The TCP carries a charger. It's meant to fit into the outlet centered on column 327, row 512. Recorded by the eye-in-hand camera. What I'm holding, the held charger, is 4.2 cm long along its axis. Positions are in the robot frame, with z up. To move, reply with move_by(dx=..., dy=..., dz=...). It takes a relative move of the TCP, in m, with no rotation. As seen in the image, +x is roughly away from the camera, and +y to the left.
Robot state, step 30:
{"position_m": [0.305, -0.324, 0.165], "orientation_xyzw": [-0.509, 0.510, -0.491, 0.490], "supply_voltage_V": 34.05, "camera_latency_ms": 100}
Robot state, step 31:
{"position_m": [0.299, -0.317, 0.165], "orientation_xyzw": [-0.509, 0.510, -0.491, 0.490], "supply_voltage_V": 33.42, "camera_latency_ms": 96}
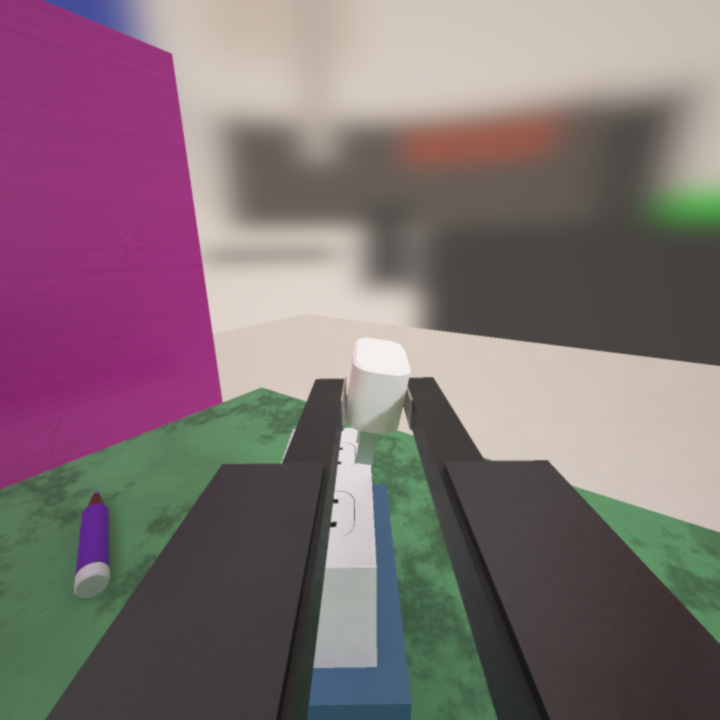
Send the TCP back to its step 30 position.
move_by(dx=0.006, dy=-0.007, dz=0.000)

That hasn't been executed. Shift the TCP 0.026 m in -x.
move_by(dx=-0.026, dy=0.000, dz=0.000)

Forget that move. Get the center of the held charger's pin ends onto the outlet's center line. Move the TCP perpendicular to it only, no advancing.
move_by(dx=-0.006, dy=0.014, dz=0.000)
